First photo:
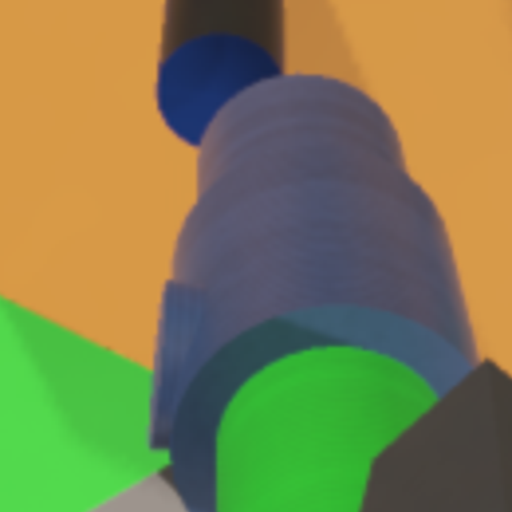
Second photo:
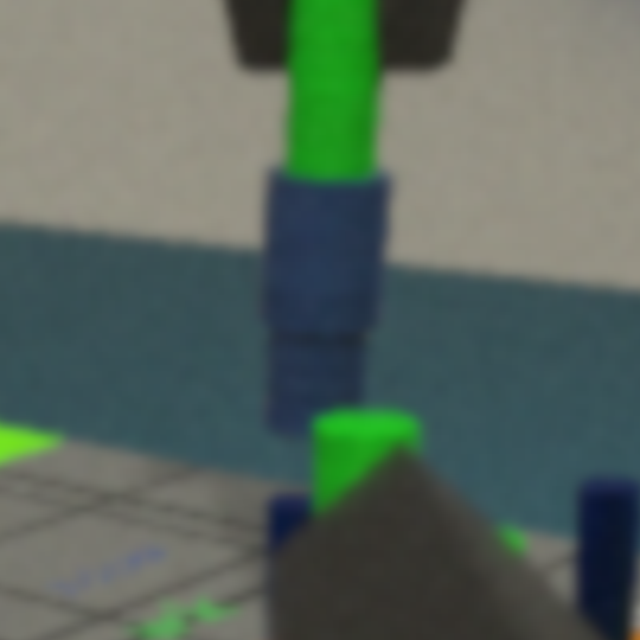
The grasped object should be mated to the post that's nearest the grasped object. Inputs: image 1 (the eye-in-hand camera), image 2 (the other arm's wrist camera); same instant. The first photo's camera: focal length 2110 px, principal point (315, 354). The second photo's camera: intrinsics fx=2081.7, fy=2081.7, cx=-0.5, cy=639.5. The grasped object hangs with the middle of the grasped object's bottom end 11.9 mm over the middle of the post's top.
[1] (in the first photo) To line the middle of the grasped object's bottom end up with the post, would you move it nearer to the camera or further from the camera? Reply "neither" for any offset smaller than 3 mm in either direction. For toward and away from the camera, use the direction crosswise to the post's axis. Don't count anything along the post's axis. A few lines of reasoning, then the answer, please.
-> The first photo: leading end at (300, 169), post at (221, 94)
The second photo: leading end at (312, 427), post at (298, 500)
Let g be the gap along the axis, d the offset away from the first photo's camera, and s the offset to the right in the first photo
s ≈ 5.4 mm
In the first photo it looks 4.6 mm out along the axis: 0.42 g + 0.91 d - 0.04 s = 4.6
In the second photo it looks 10.0 mm out along the axis: 0.96 g - 0.09 d - 0.27 s = 10.0
Solving: g = 11.9 mm, d = -0.2 mm
Answer: neither

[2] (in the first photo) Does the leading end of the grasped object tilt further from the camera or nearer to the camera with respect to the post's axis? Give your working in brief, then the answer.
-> If it were straight, the grasped object would be seen about 27° from end-on
It's seen about 25° from end-on
Its tail end leans 27 - 25 = 2° nearer to the camera, so its leading end points further from the camera
Answer: Further

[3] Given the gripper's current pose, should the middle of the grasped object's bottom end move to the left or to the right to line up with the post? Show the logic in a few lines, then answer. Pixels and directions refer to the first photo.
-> Leading end at (300, 169), post at (221, 94)
Gap along the axis ≈ 11.9 mm
Pushed straight on, it lands at (298, 91)
Its miss has a component of 77.0 px to the right
Scale that way ≈ 14.35 px/mm
Offset = 77.0 / 14.35 = 5.4 mm
Answer: Left
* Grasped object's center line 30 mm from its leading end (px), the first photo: (328, 405)
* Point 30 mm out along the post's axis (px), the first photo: (211, 315)
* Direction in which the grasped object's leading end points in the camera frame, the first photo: [-0.06, -0.49, 0.87]
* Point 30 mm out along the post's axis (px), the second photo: (299, 288)
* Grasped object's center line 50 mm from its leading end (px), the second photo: (337, 47)
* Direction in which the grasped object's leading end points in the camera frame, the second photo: [-0.01, 0.93, 0.37]
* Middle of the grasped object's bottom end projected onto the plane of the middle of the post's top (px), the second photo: (311, 511)
